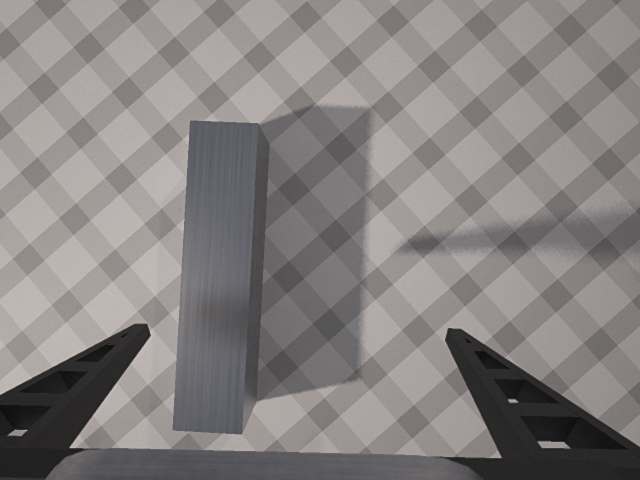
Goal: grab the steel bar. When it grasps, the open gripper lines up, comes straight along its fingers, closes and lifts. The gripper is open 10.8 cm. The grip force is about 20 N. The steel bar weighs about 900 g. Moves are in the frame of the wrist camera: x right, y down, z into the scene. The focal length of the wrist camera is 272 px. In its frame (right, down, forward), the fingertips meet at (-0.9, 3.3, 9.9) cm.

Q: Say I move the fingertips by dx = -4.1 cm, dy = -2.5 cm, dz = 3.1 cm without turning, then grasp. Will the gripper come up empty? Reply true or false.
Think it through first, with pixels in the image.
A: Open fingertips: (104, 256) and (329, 258)
Their height above the table: 2.0 cm
Way in: clear.
The fingers overlap it by 0.8 cm from their tips.
Width at the pads: 3.1 cm
Once gripped, the pads press on it head-on.
Weight: about 900 g
Center of mass: (226, 272)
The pads can hold that.
Answer: false

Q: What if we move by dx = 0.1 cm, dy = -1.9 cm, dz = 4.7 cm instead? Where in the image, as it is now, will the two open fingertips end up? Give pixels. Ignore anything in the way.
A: (205, 266) and (407, 268)

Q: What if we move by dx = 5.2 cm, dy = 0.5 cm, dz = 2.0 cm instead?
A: (295, 325) and (543, 329)
